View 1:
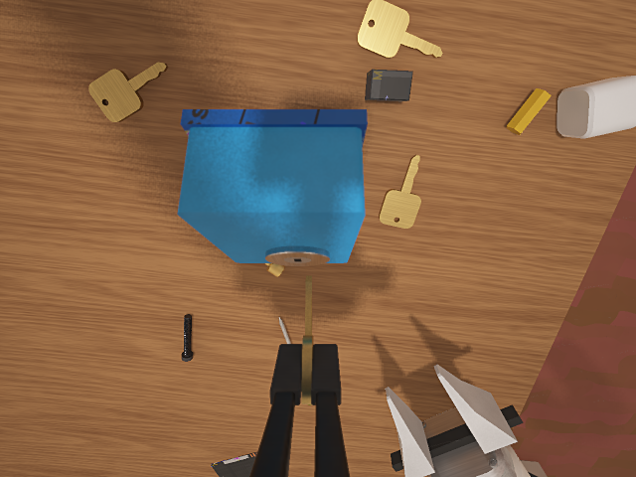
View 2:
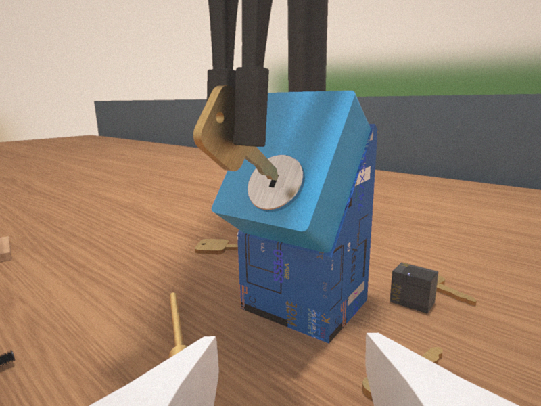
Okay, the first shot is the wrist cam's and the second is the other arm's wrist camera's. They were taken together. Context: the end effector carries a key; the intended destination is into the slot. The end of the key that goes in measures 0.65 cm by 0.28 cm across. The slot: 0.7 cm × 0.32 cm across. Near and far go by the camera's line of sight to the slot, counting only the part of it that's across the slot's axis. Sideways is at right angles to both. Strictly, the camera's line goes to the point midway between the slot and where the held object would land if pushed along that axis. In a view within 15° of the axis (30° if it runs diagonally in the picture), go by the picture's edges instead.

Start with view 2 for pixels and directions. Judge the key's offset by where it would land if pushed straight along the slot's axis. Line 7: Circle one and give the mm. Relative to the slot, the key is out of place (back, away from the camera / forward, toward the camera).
Forward, toward the camera, 5.3 mm
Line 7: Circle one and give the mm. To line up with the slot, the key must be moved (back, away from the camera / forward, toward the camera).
Back, away from the camera, 5.3 mm
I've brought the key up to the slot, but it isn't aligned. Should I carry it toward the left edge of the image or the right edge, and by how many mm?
The left edge, 1.4 mm
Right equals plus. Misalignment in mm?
1.4 mm
